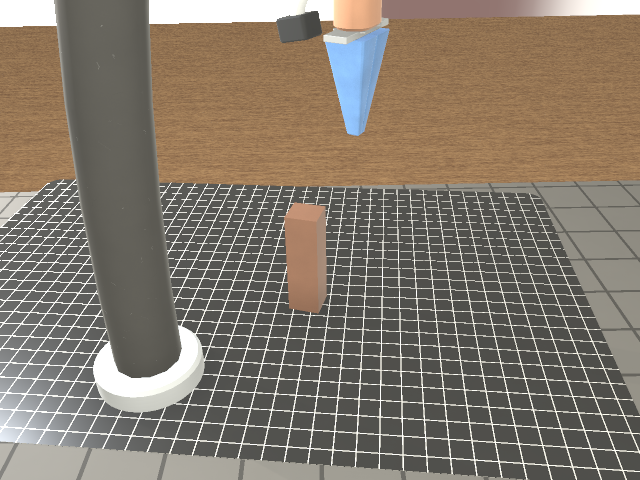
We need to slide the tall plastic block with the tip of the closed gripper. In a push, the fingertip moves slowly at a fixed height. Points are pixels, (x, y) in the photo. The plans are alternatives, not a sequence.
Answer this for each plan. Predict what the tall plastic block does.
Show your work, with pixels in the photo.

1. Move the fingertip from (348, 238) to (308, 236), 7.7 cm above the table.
Center of mass: (306, 259)
The push is 7.7 cm up, and the edge of the base is 1.6 cm past the center of mass.
Tipping takes table friction over about 0.2, and most tables have more.
Answer: It starts to tip over.

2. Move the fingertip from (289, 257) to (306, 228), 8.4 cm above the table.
Center of mass: (306, 259)
The push is 8.4 cm up, and the edge of the base is 1.4 cm past the center of mass.
Tipping takes table friction over about 0.2, and most tables have more.
Answer: It starts to tip over.
